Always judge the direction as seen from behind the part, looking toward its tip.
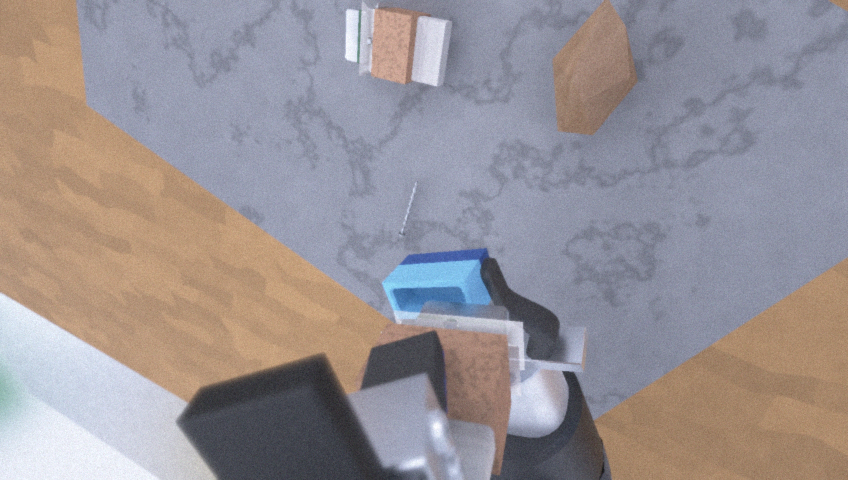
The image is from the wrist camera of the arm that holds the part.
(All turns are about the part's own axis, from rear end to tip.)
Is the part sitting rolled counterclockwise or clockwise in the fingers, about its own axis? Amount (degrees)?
12° clockwise

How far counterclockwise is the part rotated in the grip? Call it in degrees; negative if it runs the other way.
-12
